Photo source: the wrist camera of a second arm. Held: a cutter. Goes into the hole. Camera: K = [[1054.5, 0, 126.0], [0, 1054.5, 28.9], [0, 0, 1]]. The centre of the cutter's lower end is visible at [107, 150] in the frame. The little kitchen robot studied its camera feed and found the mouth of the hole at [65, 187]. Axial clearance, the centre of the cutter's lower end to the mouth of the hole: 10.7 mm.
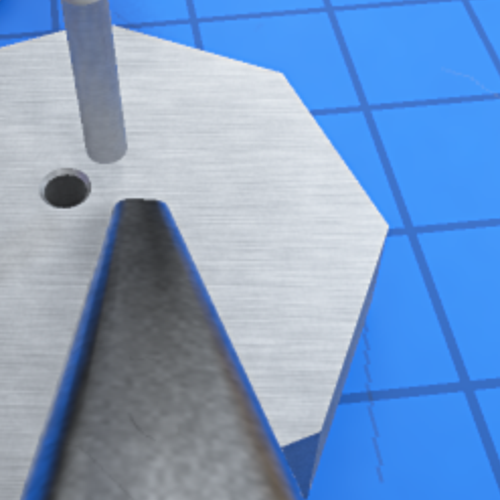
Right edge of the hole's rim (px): [86, 186]
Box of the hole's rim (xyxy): [43, 171, 86, 204]
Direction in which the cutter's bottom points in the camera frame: [0.09, 0.73, 0.67]
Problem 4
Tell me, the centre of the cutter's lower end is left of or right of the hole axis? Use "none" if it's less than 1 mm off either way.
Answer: Right
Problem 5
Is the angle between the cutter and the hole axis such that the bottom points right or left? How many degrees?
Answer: Right, 3 degrees
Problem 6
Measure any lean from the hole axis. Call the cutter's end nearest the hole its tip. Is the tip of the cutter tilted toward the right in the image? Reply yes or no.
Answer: yes
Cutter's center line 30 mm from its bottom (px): [90, 37]
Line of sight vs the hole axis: 40 degrees
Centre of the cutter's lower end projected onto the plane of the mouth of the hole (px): [109, 186]
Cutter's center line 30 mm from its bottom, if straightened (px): [100, 36]
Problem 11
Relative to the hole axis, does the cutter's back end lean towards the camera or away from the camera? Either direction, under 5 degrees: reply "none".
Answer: none
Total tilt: 3 degrees
